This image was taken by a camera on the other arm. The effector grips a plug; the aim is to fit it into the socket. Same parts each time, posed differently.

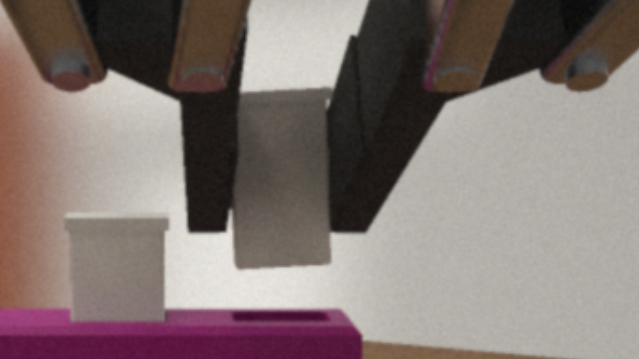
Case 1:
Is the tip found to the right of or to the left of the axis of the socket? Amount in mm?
0 mm

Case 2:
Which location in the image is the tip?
[281, 264]

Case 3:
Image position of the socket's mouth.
[280, 316]

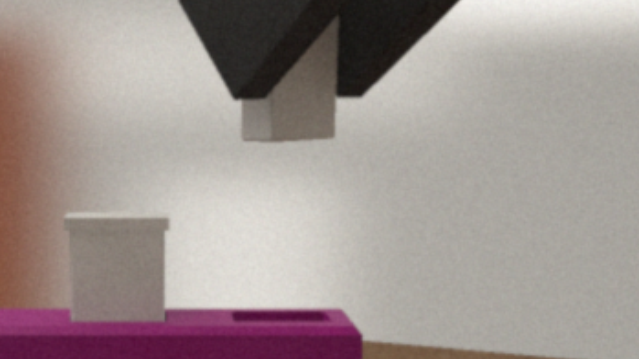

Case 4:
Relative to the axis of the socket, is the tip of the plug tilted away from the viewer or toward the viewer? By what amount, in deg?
0.0°

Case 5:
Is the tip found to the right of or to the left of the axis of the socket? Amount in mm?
Right, 1 mm

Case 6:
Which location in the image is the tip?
[288, 139]

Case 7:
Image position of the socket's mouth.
[280, 316]

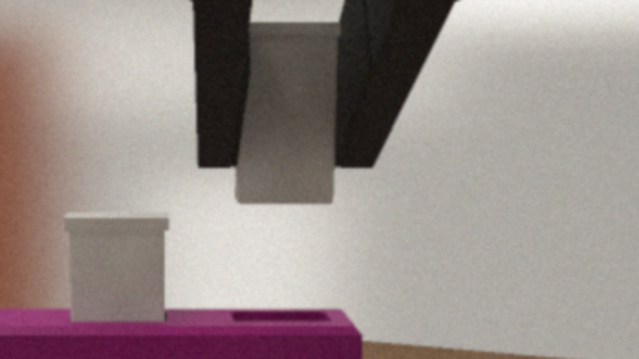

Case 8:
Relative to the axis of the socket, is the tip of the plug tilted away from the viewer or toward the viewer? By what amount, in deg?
Toward, 0.2°

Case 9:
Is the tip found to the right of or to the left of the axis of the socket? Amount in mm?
0 mm

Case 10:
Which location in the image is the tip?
[283, 201]

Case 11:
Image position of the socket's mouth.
[280, 316]

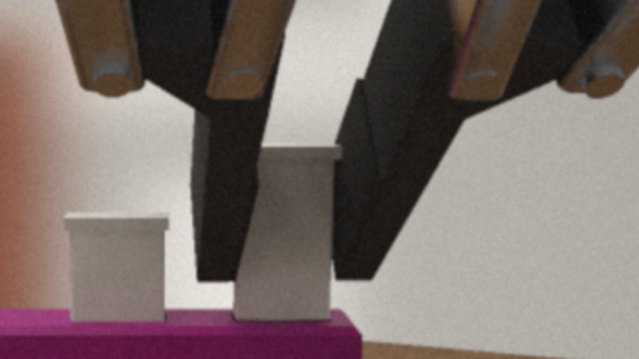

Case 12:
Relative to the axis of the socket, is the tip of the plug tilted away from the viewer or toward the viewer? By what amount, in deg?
0.0°

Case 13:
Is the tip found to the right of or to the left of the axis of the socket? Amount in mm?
0 mm

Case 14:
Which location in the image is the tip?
[280, 315]

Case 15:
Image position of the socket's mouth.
[280, 316]

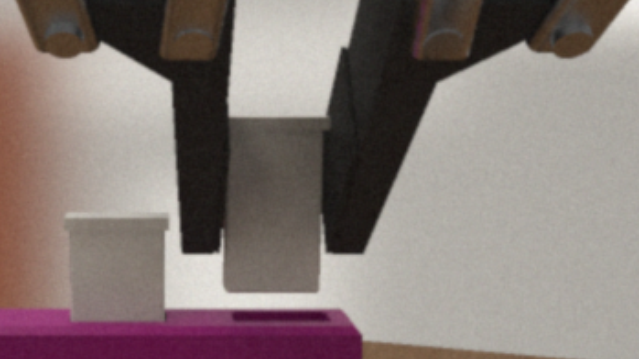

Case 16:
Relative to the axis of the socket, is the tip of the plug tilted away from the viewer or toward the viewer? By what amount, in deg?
0.0°

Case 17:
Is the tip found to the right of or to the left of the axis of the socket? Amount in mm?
Left, 2 mm

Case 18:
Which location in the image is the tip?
[270, 288]

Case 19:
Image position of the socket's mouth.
[280, 316]

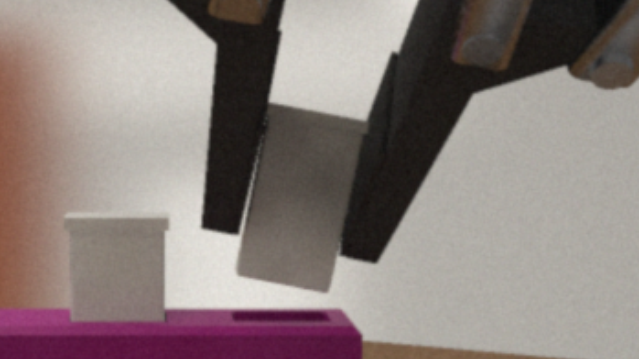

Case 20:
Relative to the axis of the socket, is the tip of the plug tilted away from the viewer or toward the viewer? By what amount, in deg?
Toward, 2.1°

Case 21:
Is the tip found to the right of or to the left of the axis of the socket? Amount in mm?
0 mm

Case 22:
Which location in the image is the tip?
[281, 281]

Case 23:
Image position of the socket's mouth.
[280, 316]

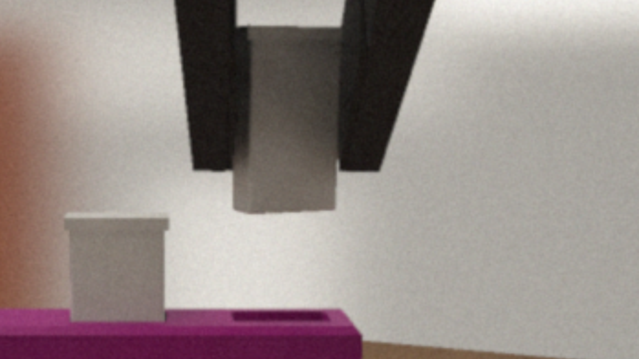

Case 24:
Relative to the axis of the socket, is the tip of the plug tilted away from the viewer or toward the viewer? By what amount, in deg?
0.0°

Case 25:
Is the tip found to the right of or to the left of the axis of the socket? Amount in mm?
0 mm

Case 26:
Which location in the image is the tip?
[283, 210]

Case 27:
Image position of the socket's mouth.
[280, 316]

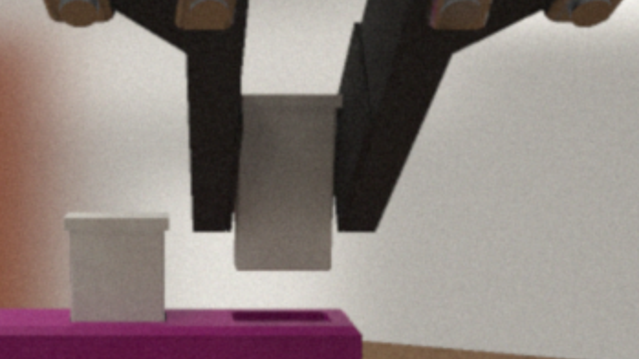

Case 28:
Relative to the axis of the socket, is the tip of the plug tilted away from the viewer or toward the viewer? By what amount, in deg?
0.0°

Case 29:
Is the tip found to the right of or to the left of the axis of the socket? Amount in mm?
0 mm

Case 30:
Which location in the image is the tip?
[281, 268]

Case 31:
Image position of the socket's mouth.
[280, 316]
